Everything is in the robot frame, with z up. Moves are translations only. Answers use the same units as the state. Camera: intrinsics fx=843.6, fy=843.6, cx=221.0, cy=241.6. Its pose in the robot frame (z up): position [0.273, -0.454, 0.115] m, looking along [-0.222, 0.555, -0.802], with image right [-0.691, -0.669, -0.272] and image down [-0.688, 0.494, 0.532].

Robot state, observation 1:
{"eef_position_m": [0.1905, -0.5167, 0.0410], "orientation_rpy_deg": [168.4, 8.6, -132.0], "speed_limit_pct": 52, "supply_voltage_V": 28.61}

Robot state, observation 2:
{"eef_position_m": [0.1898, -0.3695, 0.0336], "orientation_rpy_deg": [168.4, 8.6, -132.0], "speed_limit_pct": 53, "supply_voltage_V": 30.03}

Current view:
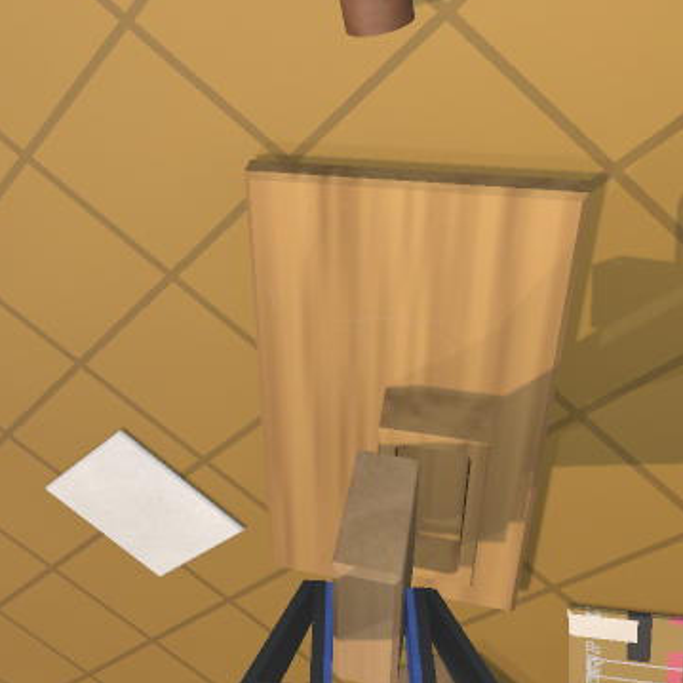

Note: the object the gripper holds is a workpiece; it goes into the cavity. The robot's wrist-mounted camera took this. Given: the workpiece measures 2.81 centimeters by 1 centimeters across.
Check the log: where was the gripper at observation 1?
[0.1905, -0.5167, 0.0410]
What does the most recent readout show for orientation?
[168.4, 8.6, -132.0]
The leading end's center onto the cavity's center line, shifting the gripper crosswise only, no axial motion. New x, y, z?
[0.1857, -0.3749, 0.0336]
